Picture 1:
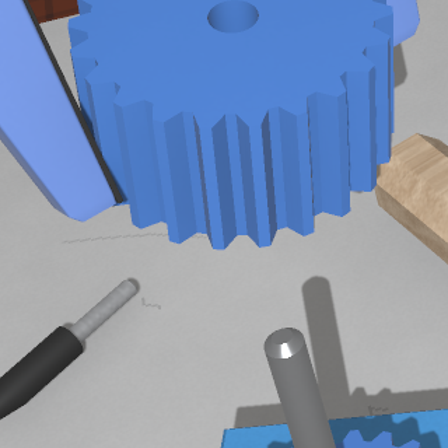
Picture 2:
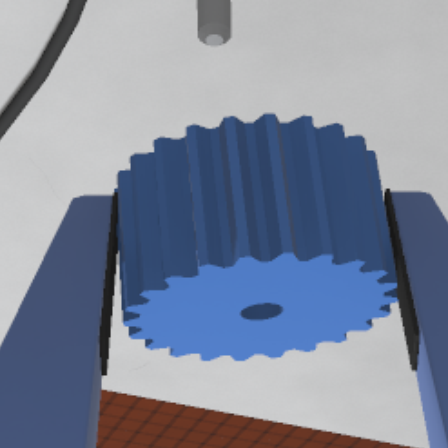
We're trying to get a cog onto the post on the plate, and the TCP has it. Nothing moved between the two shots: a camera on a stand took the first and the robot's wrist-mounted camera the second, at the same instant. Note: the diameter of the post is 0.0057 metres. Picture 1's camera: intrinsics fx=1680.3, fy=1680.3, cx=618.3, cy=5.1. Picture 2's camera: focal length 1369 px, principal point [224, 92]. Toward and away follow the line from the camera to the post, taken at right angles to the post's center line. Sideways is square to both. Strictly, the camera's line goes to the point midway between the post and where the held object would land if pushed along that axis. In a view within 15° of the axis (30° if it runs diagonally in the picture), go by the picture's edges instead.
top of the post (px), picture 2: [214, 40]

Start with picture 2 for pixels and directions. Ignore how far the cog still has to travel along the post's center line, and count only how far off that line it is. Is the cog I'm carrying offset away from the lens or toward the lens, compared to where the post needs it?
It's offset toward the lens.
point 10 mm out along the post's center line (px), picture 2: [215, 86]
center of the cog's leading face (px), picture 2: [246, 180]

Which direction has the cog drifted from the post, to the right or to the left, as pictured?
It has drifted to the right.

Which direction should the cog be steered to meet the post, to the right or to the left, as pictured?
It should be steered to the left.
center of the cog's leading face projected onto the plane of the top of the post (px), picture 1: [292, 303]
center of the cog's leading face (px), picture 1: [244, 136]
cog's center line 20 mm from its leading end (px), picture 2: [261, 305]
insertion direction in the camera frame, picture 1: [0.08, 0.80, 0.60]
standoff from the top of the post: 32 mm
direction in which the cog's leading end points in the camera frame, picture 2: [-0.10, -0.85, 0.51]
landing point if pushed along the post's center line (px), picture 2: [241, 22]
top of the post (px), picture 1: [282, 336]
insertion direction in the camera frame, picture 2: [-0.02, -0.77, 0.64]

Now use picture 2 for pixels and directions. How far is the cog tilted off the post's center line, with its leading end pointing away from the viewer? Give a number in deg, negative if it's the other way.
-9

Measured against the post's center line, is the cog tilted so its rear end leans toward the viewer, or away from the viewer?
away

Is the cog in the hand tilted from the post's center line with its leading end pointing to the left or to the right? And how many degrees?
left, 4°
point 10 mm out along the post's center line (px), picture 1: [267, 286]

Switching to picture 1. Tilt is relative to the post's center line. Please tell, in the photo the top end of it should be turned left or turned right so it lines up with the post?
left

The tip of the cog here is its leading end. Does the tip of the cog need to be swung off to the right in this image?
Yes.

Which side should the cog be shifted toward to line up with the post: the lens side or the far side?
the lens side

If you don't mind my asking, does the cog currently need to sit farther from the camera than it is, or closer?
closer
